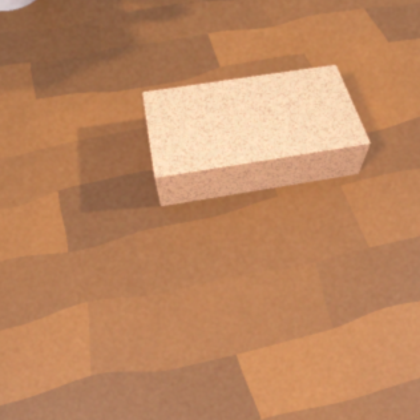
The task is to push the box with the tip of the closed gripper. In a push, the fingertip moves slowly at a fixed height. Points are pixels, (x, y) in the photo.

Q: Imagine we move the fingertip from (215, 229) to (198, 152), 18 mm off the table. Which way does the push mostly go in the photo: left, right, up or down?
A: up

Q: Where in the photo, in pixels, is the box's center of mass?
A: (251, 133)

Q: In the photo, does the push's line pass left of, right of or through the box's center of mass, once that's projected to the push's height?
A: Left of it

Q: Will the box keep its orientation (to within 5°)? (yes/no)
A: no
